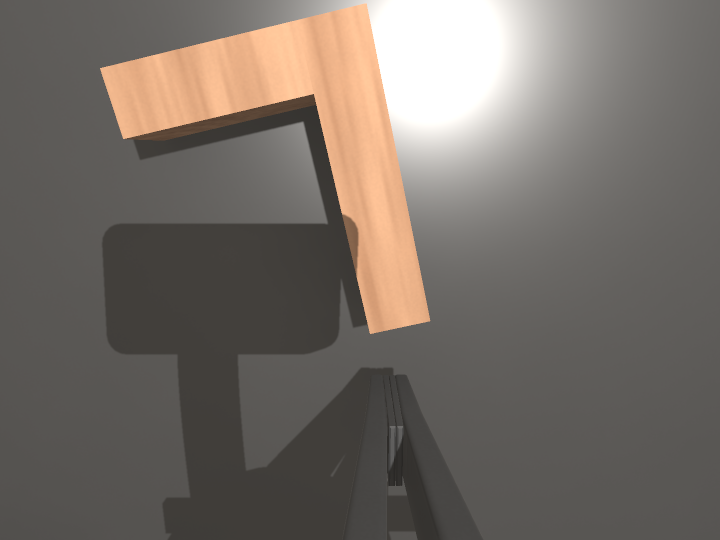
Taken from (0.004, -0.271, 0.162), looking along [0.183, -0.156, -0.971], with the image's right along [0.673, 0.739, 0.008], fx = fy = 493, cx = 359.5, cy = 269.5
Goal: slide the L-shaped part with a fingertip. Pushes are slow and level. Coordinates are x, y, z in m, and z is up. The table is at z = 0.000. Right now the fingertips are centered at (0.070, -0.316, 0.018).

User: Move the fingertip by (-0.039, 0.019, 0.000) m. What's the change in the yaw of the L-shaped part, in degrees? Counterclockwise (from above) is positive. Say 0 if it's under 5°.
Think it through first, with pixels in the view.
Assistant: The push goes from (388, 400) to (350, 276).
In the view, it goes mostly up.
The center of mass is at (314, 145).
The push's line passes through the center of mass.
Pushing up, through the center of mass, slides it with almost no turn.
Answer: 0

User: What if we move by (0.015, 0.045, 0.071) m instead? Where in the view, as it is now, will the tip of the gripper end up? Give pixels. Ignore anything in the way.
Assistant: (666, 503)

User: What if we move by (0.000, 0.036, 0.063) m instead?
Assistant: (555, 450)

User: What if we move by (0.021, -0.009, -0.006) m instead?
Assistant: (409, 448)

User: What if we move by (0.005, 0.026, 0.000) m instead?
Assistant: (459, 359)

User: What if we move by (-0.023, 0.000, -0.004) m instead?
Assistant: (339, 344)

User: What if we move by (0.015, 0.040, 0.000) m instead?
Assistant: (514, 355)
